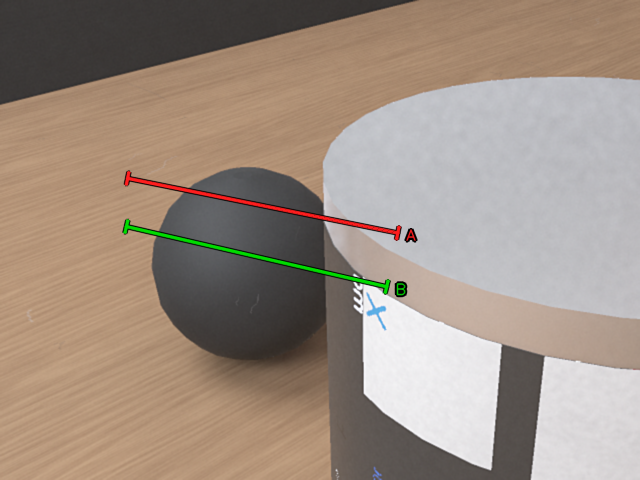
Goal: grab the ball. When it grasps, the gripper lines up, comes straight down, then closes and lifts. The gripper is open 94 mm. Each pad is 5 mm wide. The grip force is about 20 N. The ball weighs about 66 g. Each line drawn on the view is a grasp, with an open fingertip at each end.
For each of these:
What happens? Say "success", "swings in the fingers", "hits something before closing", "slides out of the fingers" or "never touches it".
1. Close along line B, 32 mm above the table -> success
